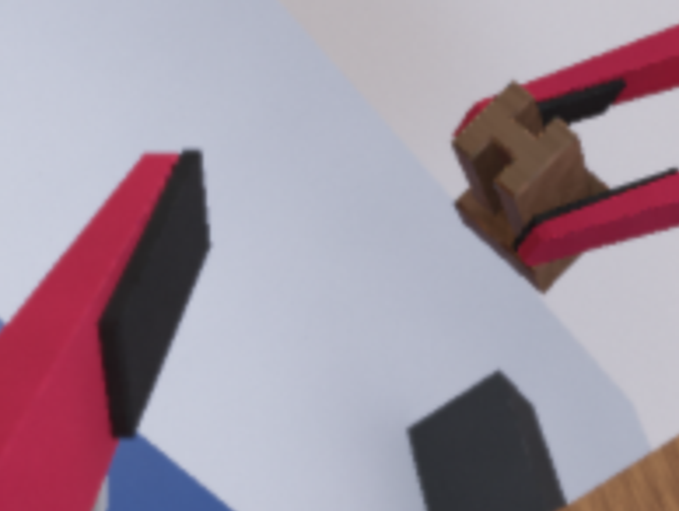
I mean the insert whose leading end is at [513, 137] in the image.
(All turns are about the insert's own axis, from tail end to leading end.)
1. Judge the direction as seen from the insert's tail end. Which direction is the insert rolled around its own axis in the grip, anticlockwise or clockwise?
Clockwise
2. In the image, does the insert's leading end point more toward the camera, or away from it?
Toward
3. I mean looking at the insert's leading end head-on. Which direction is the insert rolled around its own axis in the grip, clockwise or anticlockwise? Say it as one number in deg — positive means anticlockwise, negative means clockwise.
17.5
